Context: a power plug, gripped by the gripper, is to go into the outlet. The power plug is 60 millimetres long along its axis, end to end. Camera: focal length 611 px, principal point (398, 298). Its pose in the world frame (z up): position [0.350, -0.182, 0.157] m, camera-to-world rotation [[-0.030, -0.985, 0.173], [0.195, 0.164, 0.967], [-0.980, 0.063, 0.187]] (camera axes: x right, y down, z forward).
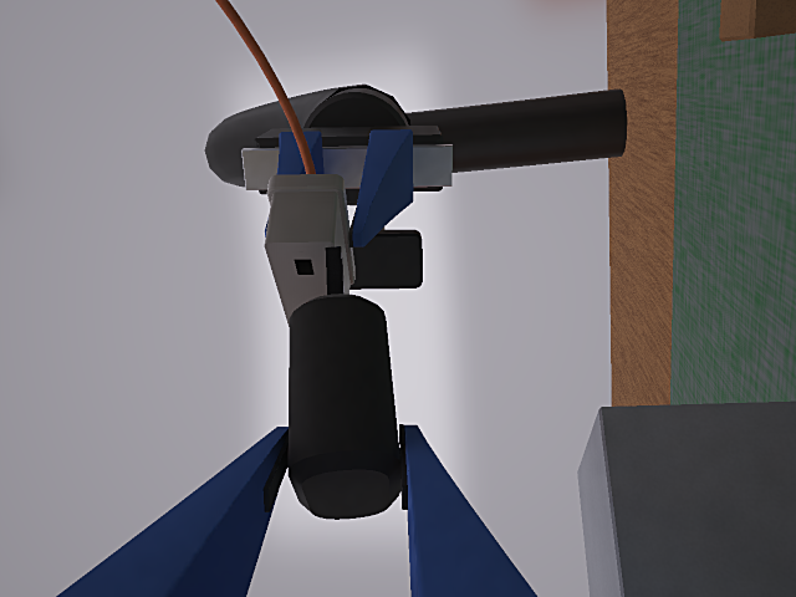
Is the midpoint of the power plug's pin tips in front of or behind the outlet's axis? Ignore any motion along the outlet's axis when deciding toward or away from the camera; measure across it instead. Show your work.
Tip at (337, 278), outlet at (309, 291)
Gap along the axis ≈ 0.3 mm
Pushed straight in, it lands at (337, 278)
Its miss has a component of 15.4 px toward the viewer
Scale that way ≈ 2.12 px/mm
Offset = 15.4 / 2.12 = 7.3 mm
So: in front
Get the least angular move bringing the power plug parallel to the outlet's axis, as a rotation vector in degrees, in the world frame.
[-2, 5, 1]
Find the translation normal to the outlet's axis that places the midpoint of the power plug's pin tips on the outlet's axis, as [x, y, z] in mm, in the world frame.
[-2.4, 3.7, 9.3]
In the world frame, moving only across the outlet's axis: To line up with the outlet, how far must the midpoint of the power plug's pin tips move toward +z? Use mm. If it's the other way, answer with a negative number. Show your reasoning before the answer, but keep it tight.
Move to the right ≈ -7.4 mm, along [-0.09, 0.32, -0.94]
Move away from the viewer ≈ 7.3 mm, along [-0.42, 0.84, 0.33]
z: -7.4 × -0.94 + 7.3 × 0.33 = 9.4 mm
So: 9.4
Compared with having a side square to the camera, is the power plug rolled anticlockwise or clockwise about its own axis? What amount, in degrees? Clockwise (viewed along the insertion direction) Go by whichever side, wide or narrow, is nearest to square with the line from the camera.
3 degrees anticlockwise
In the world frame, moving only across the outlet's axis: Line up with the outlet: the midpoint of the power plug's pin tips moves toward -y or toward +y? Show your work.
Move to the right ≈ -7.4 mm, along [-0.09, 0.32, -0.94]
Move away from the viewer ≈ 7.3 mm, along [-0.42, 0.84, 0.33]
y: -7.4 × 0.32 + 7.3 × 0.84 = 3.8 mm
So: +y
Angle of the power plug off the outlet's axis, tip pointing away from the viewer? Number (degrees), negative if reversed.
1
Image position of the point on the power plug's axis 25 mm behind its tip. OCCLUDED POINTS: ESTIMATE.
(341, 357)
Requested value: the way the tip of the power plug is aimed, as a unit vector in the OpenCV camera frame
[-0.10, -0.81, 0.58]
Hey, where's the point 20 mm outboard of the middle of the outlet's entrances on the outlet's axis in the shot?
(304, 352)
